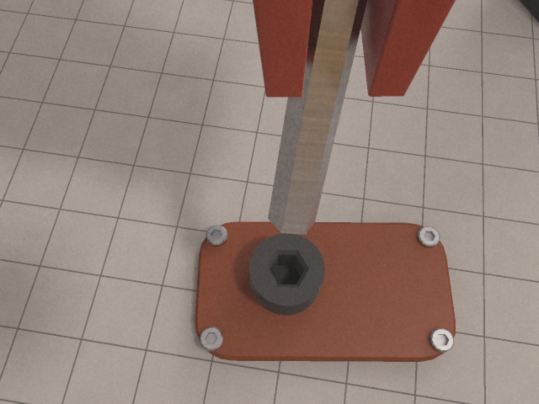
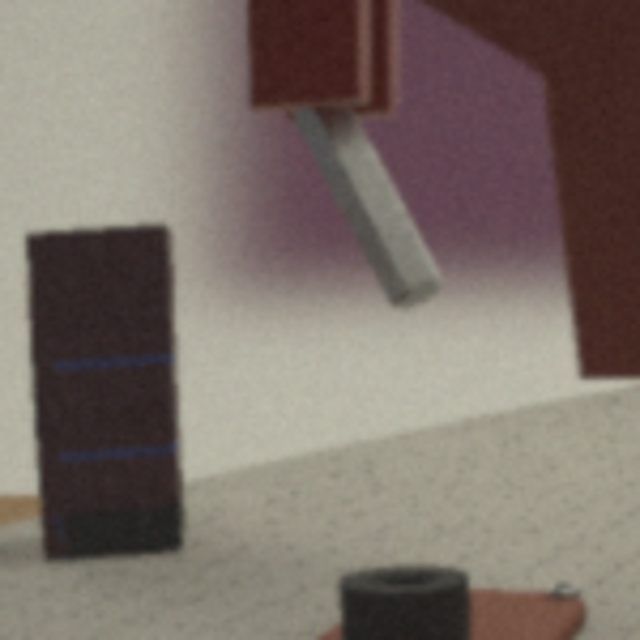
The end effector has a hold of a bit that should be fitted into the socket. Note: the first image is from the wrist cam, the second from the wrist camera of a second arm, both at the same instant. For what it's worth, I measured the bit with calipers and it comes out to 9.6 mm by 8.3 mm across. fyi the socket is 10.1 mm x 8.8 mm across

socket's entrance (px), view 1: (287, 268)
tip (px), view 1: (291, 222)
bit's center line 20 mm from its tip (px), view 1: (308, 135)
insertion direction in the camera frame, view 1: [-0.01, 0.41, 0.91]
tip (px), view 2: (419, 297)
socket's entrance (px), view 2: (404, 578)
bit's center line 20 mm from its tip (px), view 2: (364, 192)
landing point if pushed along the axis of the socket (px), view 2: (427, 579)
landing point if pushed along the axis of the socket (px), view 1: (284, 282)

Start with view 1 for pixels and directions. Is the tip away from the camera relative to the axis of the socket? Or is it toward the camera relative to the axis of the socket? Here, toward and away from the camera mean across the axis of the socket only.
toward

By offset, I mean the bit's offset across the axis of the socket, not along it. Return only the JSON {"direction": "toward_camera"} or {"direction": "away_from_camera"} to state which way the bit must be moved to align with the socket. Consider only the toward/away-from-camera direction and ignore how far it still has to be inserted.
{"direction": "away_from_camera"}

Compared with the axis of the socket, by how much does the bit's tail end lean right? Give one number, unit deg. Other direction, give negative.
4

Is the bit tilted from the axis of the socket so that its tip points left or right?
left

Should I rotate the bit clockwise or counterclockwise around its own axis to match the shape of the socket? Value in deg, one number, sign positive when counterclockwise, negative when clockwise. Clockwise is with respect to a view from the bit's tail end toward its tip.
-1

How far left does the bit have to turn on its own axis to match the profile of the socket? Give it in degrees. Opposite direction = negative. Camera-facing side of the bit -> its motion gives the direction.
1

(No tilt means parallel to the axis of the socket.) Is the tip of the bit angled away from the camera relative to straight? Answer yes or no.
no

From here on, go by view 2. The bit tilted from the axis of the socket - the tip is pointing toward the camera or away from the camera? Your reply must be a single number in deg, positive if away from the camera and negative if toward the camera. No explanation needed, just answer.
-17

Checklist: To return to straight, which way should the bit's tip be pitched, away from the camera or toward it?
The tip should be pitched 17° away from the camera.
